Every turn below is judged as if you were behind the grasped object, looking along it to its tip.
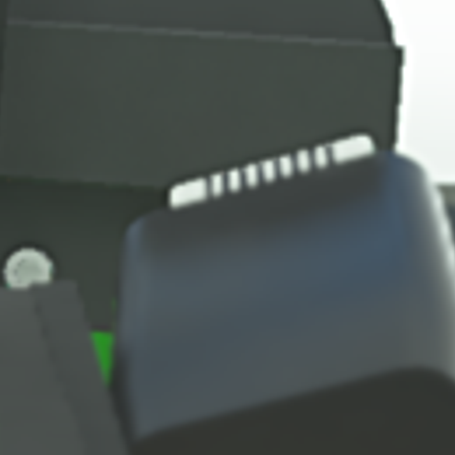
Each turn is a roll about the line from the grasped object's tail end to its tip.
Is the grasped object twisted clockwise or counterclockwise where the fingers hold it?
counterclockwise
